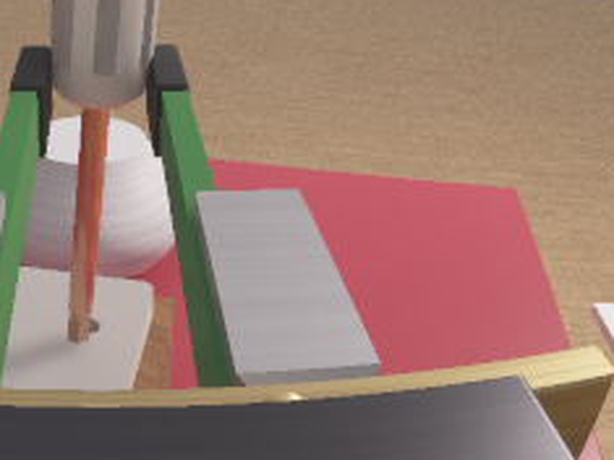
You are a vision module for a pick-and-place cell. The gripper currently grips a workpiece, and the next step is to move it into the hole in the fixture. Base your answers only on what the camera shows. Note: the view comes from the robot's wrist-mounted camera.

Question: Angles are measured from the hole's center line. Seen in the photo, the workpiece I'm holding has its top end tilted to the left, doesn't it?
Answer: No

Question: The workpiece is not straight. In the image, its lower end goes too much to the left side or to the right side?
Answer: left

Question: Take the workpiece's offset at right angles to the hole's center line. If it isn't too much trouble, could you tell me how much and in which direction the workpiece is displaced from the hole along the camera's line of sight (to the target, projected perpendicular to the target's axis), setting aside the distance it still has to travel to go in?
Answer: 7 mm toward the camera

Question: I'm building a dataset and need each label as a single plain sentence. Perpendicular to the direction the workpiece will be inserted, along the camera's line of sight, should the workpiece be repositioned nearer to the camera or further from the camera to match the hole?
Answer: It should be repositioned further from the camera.

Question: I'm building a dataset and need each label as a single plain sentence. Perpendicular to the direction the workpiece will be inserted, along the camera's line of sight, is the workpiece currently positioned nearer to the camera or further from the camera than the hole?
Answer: It is positioned nearer to the camera.

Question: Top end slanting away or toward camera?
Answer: toward

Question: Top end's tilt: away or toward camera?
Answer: toward

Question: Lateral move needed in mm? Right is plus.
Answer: 3 mm

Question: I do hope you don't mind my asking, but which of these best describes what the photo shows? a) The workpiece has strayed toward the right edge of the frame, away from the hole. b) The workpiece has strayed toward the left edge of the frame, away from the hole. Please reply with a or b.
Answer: b

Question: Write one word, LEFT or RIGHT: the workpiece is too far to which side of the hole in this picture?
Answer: LEFT
